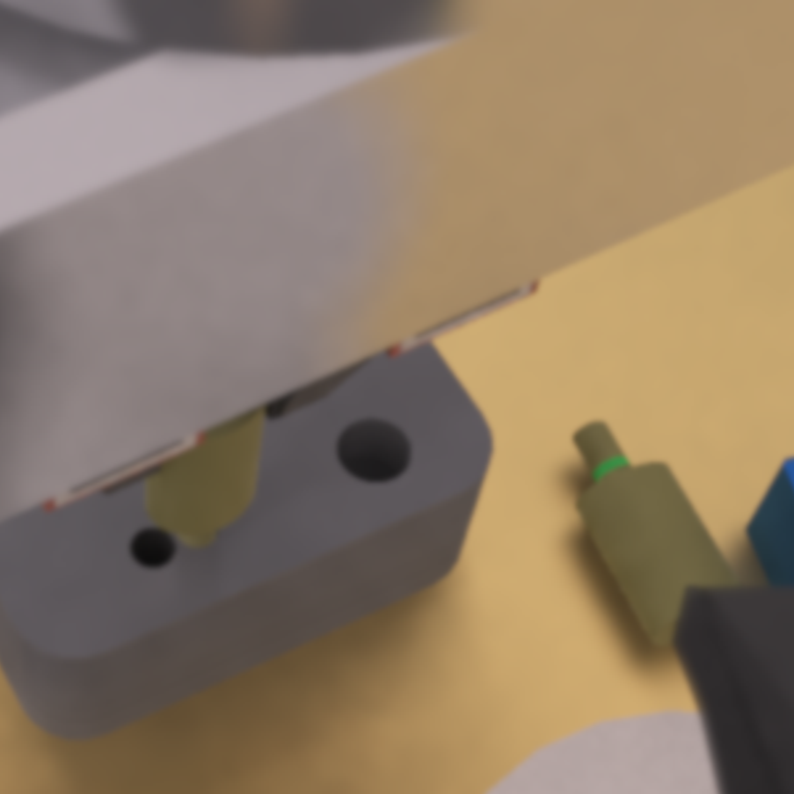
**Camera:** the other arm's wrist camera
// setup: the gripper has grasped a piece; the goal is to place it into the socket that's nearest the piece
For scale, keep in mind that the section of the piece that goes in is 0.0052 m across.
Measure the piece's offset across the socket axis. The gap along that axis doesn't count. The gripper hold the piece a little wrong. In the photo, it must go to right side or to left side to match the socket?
Left side

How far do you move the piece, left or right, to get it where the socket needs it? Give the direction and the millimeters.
5.4 mm left

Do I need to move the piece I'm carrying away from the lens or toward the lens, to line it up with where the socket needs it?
I need to move it toward the lens.

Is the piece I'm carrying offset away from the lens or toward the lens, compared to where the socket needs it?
It's offset away from the lens.
